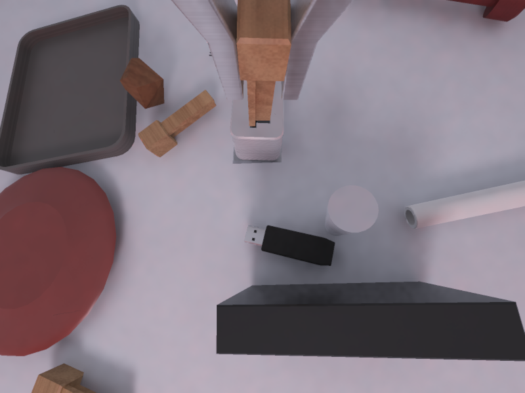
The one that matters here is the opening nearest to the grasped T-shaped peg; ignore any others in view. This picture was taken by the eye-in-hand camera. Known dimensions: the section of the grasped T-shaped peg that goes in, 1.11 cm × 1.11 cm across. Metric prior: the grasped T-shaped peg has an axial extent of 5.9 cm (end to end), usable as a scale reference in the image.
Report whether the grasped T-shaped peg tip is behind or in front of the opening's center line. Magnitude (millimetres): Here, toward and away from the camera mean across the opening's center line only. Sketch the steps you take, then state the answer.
Tip at [259, 116], opening at [260, 118]
Gap along the axis ≈ 9.2 mm
Pushed straight in, it lands at [259, 125]
Its miss has a component of 7.1 px toward the viewer
Scale that way ≈ 1.56 px/mm
Offset = 7.1 / 1.56 = 4.6 mm
Final answer: In front, 4.6 mm
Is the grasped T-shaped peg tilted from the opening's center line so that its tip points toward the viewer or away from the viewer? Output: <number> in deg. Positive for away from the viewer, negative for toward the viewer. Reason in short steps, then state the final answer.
If it were straight, the grasped T-shaped peg would be seen about 33° from end-on
It's seen about 27° from end-on
Its tail end leans 33 - 27 = 6° toward the viewer, so its tip points away from the viewer
Final answer: 6
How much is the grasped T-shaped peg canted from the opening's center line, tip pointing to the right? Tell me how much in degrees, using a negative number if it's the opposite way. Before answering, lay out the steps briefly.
Tip at [259, 116]
50 mm back along its center line: [263, 42]
If it were straight, that would be at [257, 28]
The difference has a component of 4.9 px to the right
At about 3.08 px/mm, that's 4.9 / 3.08 = 1.6 mm
Its tail end leans asin(1.6 / 50) = 2° that way, so its tip points to the left
Final answer: -2
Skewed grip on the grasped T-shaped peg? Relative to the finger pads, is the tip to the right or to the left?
Left
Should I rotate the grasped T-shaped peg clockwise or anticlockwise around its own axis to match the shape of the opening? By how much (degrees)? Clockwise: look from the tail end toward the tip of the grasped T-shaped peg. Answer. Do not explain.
Clockwise, 2°
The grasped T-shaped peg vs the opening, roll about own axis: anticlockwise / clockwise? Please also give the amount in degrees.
Anticlockwise, 2°
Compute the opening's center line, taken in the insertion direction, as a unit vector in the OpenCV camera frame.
[0.00, 0.24, 0.97]
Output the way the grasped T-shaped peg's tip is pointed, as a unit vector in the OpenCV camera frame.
[-0.03, 0.14, 0.99]
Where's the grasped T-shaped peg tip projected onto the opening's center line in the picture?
[260, 109]
